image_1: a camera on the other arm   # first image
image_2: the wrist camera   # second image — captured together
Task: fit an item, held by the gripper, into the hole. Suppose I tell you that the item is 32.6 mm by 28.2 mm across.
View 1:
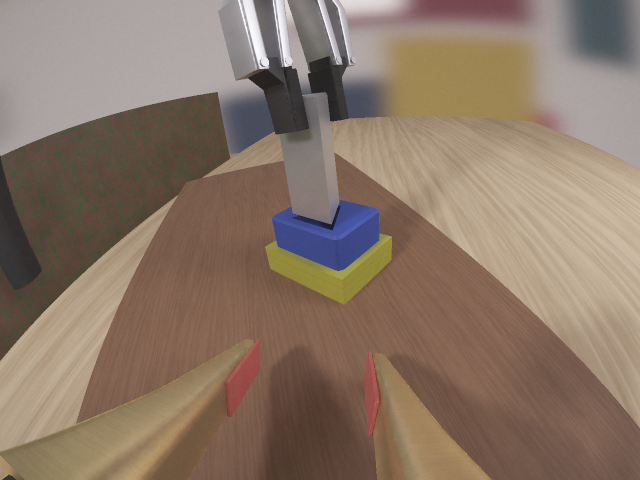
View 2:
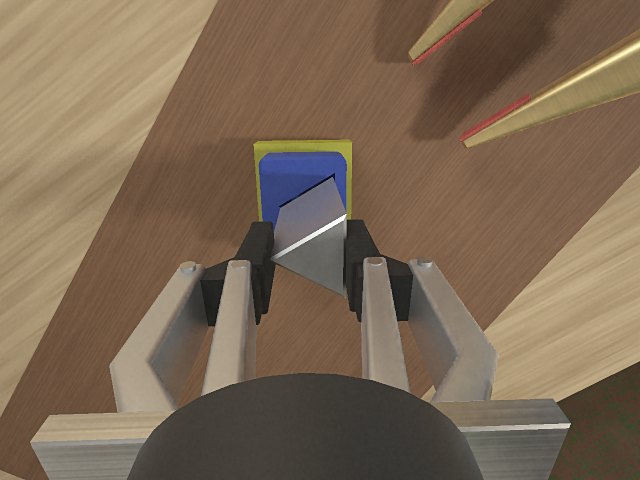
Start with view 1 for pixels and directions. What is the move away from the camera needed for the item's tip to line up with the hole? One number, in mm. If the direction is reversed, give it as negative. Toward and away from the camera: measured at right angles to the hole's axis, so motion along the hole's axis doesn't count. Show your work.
View 1: tip at [321, 214], hole at [321, 217]
View 2: tip at [315, 206], hole at [316, 205]
Let g be the gap along the axis, d the offset away from view 1's camera, and s the offset to the right in view 1
s ≈ 0.2 mm
In view 1 it looks 1.9 mm out along the axis: 0.91 g + 0.43 d = 1.9
In view 2 it looks -0.4 mm across the axis (right is positive): -0.74 d - 0.67 s = -0.4
Solving: g = 1.9 mm, d = 0.4 mm
Answer: -0.4
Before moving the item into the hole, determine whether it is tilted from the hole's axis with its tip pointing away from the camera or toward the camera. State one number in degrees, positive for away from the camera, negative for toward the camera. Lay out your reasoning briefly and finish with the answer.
If it were straight, the item would be seen about 65° from end-on
It's seen about 65° from end-on
Its tail end leans 65 - 65 = 0°
Answer: 0
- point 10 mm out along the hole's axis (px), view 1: [319, 202]
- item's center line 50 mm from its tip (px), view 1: [311, 136]
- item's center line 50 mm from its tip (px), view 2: [318, 237]
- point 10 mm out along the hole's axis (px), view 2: [316, 210]
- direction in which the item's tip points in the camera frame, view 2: [-0.04, -0.33, 0.94]
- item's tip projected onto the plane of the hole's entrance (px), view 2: [315, 205]
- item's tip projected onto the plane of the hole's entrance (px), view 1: [321, 216]
